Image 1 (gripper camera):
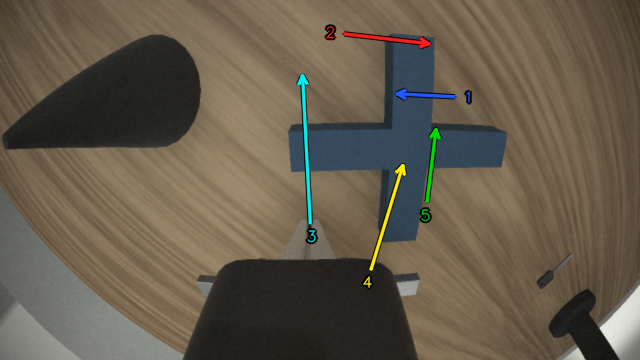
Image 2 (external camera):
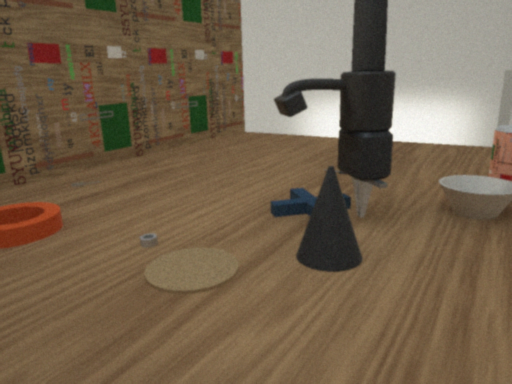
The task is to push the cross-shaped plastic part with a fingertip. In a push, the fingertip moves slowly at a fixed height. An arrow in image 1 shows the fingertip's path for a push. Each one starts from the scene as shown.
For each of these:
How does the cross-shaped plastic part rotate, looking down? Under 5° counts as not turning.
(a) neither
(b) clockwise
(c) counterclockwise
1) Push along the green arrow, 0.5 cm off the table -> c
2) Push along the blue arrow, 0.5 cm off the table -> c
